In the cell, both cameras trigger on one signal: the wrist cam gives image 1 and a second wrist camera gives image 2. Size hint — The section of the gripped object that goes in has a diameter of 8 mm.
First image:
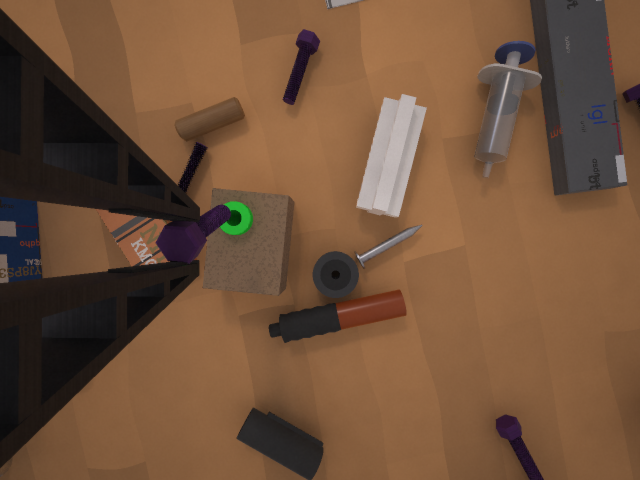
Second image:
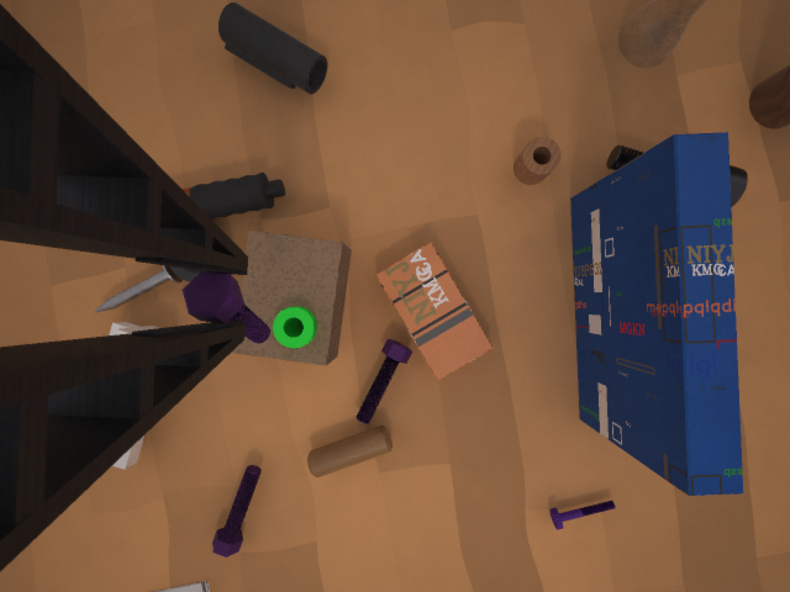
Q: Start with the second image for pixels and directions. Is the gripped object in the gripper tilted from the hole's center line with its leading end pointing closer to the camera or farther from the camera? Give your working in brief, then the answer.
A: Leading end at (259, 333)
30 mm back along its center line: (227, 307)
If it were straight, that would be at (220, 342)
The difference has a component of 12.0 px closer to the camera
At about 3.43 px/mm, that's 12.0 / 3.43 = 3.5 mm
Its rear end leans asin(3.5 / 30) = 7° that way, so its leading end points farther from the camera
Answer: Farther

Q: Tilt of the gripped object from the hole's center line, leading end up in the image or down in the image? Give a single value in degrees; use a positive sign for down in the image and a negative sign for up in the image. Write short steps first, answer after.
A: Leading end at (259, 333)
30 mm back along its center line: (227, 307)
If it were straight, that would be at (220, 342)
The difference has a component of 32.3 px up in the image
At about 3.44 px/mm, that's 32.3 / 3.44 = 9.4 mm
Its rear end leans asin(9.4 / 30) = 18° that way, so its leading end points down in the image
Answer: 18

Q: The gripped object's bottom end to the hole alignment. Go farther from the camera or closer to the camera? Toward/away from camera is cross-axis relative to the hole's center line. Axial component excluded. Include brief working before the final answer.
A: The second image: leading end at (259, 333), hole at (293, 327)
The first image: leading end at (222, 212), hole at (233, 218)
Let g be the gap along the axis, d the offset away from the second image's camera, and s the offset downward in the second image
s ≈ -0.9 mm
In the second image it looks 11.9 mm out along the axis: 0.29 g + 0.96 d + 0.01 s = 11.9
In the first image it looks 5.0 mm out along the axis: 0.3 g - 0.83 d + 0.47 s = 5.0
Solving: g = 28.5 mm, d = 3.8 mm
Answer: Closer
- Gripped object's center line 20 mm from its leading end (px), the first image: (204, 225)
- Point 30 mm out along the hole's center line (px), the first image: (213, 212)
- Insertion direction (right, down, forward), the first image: [0.01, 0.00, 1.00]
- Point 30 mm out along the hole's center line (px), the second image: (269, 333)
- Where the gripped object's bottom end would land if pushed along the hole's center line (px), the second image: (284, 327)
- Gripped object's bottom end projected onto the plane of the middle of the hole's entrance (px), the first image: (240, 217)

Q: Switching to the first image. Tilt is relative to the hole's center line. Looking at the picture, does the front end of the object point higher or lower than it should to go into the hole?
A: higher

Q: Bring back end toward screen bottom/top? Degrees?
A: Toward screen top, 19°
